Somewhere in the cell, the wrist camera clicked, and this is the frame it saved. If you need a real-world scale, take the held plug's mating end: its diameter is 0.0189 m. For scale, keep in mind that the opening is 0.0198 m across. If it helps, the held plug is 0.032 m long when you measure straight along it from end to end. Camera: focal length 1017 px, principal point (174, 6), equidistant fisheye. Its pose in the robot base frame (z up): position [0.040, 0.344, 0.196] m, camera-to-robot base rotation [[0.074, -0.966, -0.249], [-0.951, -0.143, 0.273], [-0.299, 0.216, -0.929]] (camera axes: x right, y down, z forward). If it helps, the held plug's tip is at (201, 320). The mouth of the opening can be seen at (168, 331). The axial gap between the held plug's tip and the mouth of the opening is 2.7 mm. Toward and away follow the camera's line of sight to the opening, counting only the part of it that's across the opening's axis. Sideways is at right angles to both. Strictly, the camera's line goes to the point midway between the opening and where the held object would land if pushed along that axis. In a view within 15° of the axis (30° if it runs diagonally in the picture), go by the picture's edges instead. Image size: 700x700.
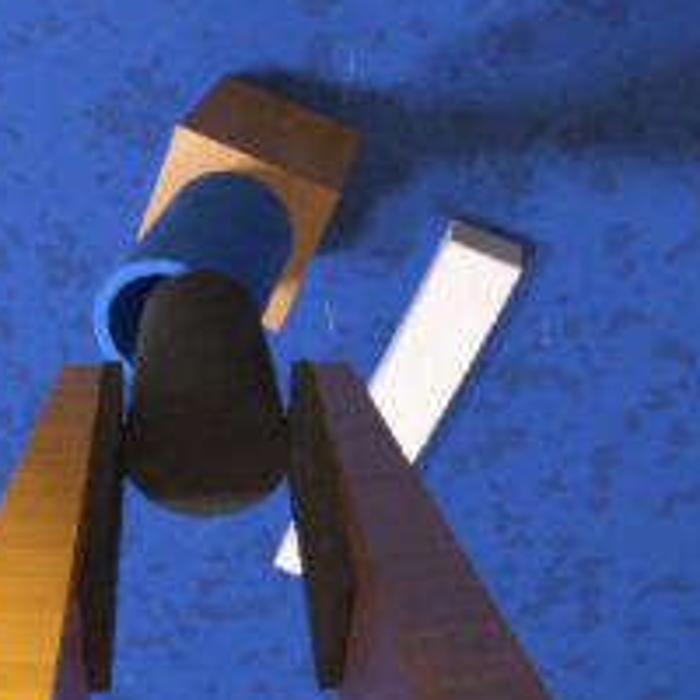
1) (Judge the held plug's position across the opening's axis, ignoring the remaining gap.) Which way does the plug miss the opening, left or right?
right
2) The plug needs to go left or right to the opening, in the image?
Left
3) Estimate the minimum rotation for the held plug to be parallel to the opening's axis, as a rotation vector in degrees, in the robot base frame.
[-17, -2, 0]
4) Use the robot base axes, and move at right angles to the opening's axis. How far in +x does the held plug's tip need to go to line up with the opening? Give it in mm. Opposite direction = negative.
-5
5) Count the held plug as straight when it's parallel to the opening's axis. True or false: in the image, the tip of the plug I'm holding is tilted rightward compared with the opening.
False
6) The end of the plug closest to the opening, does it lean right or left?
It leans left.
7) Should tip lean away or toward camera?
toward
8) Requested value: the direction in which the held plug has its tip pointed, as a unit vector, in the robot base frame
[-0.03, 0.30, -0.95]
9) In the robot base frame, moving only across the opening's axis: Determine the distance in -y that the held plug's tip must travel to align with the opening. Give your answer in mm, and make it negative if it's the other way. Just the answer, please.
-6
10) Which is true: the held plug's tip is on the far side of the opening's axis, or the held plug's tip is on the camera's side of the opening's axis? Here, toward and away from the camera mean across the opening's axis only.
Camera's side
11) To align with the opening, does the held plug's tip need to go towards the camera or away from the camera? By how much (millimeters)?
Away, 7 mm
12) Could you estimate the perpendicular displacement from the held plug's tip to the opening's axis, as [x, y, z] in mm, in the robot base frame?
[-4.8, 5.5, 0.0]
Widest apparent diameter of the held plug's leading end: 117 px
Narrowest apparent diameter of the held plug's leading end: 99 px
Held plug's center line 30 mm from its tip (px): (206, 443)
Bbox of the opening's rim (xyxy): [107, 273, 231, 385]
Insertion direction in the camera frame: [0.30, -0.22, 0.93]
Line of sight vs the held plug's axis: 30.2°
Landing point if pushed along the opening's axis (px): (206, 312)
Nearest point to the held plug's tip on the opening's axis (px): (162, 340)
